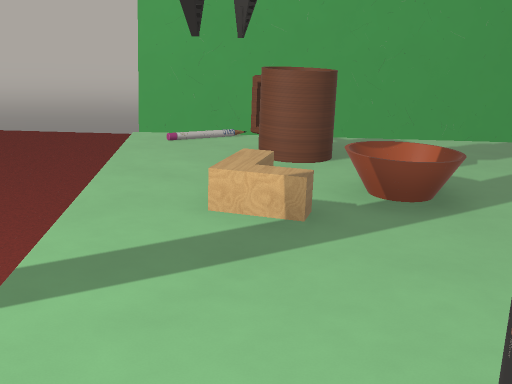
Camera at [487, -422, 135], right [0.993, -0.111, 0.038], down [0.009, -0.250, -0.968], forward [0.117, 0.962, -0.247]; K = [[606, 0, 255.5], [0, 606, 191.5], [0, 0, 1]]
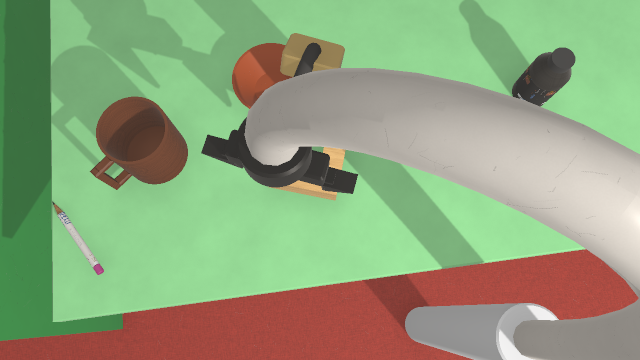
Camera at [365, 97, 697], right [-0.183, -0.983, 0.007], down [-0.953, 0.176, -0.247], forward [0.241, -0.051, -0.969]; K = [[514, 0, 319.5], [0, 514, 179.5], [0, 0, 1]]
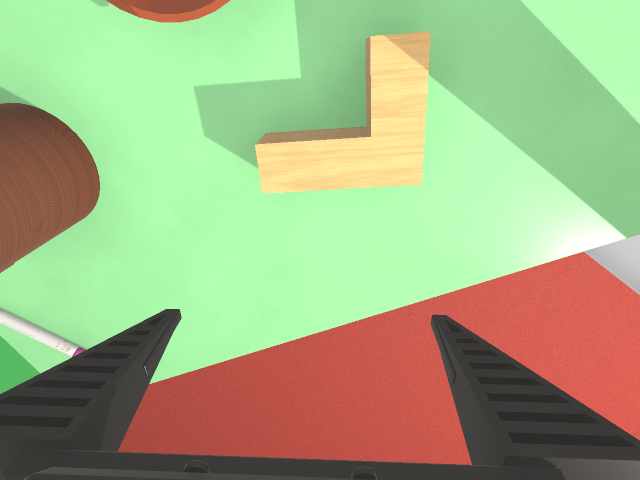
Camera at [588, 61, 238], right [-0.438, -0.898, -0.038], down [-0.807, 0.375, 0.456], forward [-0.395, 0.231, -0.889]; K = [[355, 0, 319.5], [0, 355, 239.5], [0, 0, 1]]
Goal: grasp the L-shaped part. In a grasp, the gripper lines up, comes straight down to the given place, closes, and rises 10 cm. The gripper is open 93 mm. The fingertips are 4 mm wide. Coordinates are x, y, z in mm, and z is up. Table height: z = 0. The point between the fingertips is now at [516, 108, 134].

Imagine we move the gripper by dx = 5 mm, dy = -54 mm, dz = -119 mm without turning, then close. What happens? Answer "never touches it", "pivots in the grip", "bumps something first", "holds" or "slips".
bumps something first

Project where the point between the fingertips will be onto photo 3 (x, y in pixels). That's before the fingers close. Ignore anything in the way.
[390, 160]

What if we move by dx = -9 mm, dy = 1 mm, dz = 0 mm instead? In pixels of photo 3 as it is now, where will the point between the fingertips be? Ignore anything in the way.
[312, 334]

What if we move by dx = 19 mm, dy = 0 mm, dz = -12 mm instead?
[284, 261]

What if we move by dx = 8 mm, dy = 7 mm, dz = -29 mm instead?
[287, 265]

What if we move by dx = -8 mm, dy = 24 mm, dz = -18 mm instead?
[267, 320]
